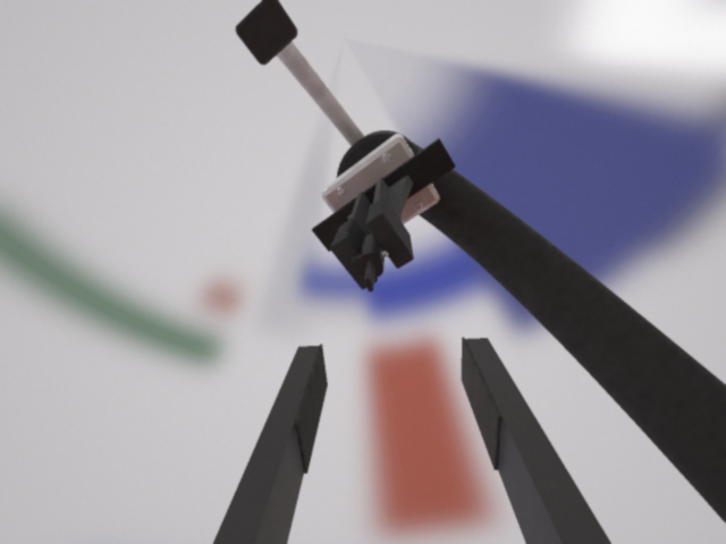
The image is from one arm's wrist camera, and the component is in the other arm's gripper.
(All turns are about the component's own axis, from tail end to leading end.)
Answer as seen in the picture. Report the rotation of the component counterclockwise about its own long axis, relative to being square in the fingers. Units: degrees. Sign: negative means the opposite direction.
-18
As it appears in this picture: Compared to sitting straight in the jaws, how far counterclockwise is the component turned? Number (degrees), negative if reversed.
-18
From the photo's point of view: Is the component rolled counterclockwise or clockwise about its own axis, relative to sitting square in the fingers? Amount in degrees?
clockwise, 18 degrees
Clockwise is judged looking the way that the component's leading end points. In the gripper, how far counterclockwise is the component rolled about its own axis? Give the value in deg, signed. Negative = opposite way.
+18
